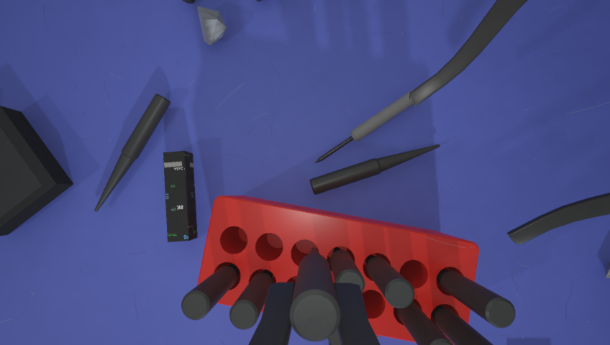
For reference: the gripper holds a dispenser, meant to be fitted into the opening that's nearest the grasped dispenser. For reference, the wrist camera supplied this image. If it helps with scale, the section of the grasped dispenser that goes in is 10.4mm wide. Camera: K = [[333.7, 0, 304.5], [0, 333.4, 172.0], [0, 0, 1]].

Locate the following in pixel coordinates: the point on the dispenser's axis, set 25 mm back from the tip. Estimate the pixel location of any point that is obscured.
(314, 258)
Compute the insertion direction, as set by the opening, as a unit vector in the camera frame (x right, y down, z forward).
[0.03, 0.07, 1.00]
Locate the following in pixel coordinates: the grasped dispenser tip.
(313, 249)
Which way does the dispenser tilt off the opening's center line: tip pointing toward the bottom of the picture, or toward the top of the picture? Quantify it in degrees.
0 degrees
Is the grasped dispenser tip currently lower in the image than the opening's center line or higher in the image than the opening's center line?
Higher
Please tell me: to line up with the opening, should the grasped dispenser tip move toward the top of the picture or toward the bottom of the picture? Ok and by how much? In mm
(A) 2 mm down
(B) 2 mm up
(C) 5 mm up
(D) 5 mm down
D
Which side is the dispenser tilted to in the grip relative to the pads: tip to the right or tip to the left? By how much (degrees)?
0 degrees
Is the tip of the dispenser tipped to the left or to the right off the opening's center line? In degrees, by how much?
0 degrees
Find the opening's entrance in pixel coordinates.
(304, 253)
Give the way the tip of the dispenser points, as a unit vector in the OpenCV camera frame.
[0.02, 0.07, 1.00]
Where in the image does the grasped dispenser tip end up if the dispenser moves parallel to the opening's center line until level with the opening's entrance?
(313, 245)
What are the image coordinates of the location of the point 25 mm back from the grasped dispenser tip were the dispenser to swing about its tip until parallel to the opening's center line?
(313, 258)
